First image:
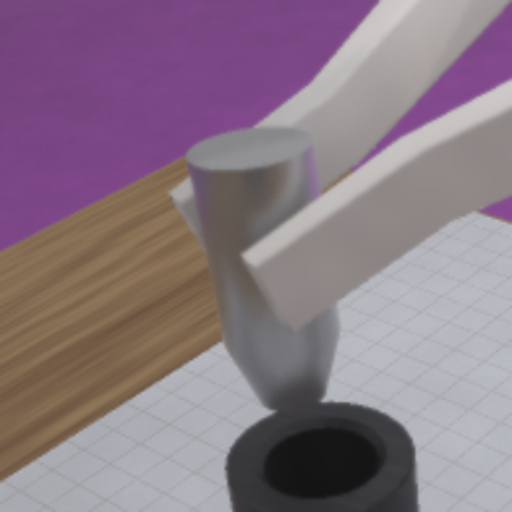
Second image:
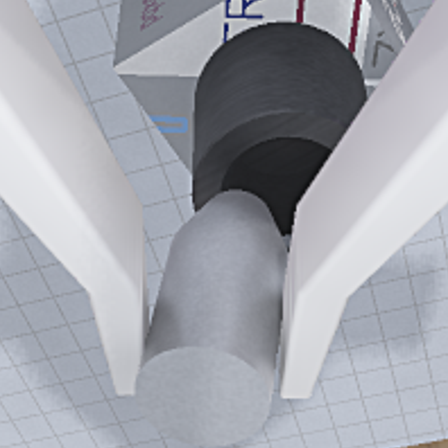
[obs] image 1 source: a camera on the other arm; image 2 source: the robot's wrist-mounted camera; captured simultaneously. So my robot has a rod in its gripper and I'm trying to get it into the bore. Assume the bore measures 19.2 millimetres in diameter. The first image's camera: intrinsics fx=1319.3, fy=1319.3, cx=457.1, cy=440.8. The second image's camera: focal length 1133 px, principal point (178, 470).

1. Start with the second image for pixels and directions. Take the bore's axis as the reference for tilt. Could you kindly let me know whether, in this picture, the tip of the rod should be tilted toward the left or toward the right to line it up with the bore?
The tip should be tilted toward the left.
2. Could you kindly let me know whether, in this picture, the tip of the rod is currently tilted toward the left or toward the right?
The tip is tilted toward the right.
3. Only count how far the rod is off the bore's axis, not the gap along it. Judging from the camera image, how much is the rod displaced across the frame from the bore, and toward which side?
8 mm toward the left
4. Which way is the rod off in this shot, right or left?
It's off to the left.
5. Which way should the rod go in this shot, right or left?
It should go right.
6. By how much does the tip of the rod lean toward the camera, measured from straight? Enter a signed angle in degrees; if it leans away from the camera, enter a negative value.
-1.5°
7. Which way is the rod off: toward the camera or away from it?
Toward the camera, 1 mm.
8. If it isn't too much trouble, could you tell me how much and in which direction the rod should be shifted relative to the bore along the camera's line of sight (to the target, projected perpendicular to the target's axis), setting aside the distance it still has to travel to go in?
1 mm away from the camera
